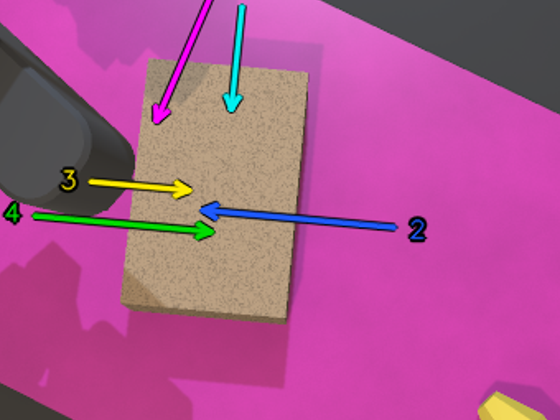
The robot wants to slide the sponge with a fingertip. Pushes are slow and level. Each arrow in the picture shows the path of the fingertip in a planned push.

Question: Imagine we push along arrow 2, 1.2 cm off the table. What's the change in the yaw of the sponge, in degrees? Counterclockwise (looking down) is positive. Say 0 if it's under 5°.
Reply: -17
